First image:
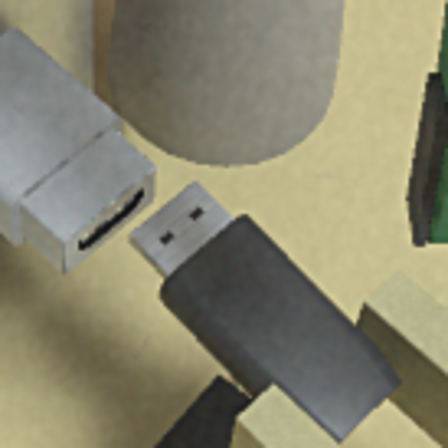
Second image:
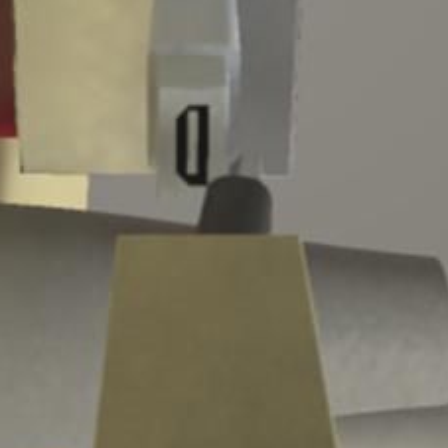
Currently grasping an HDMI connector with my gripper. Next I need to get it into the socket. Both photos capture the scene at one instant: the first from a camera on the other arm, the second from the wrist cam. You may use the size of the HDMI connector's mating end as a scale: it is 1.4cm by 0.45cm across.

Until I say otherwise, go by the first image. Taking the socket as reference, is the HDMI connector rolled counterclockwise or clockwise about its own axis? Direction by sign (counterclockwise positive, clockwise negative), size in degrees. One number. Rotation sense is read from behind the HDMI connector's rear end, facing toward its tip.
0
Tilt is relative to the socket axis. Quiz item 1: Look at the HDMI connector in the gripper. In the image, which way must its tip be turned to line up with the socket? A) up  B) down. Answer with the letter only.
B
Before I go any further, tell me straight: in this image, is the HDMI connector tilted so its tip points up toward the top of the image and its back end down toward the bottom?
Yes
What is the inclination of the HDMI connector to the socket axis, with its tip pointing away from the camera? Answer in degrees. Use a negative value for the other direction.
-8
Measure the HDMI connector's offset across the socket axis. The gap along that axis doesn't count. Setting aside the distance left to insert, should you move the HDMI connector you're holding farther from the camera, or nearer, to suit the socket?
Farther
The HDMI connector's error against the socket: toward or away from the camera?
Toward
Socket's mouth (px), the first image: (111, 221)
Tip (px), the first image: (160, 212)
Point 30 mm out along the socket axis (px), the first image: (247, 346)
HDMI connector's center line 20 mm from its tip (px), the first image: (250, 305)
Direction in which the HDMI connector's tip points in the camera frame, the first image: [-0.68, -0.71, 0.19]
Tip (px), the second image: (245, 193)
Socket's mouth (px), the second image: (192, 145)
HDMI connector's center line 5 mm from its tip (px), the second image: (241, 214)
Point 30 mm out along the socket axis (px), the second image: (189, 279)
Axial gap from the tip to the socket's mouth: 0.0072 m
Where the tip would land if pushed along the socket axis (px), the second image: (243, 165)
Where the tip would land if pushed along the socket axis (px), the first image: (127, 182)
